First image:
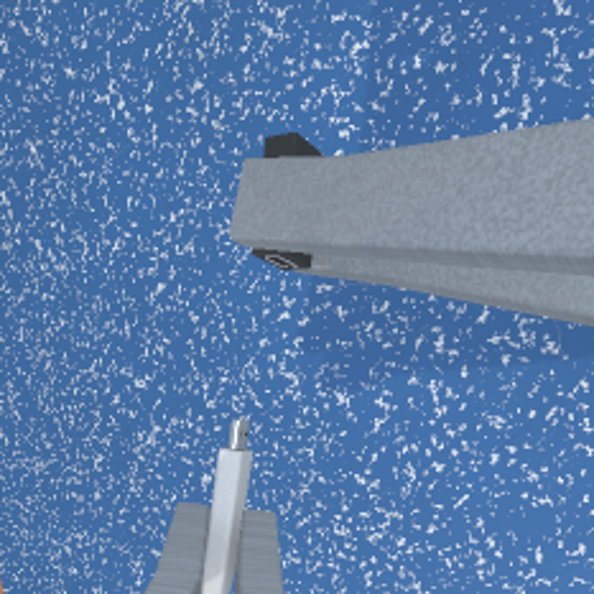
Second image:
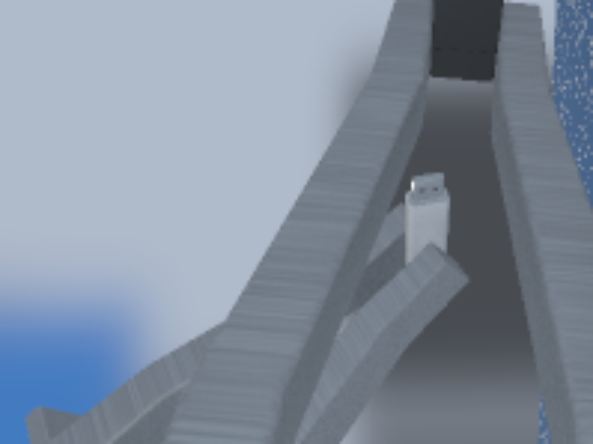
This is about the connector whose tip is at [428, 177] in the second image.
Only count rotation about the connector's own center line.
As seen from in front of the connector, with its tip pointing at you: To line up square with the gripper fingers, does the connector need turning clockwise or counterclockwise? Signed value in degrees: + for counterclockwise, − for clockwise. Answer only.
17
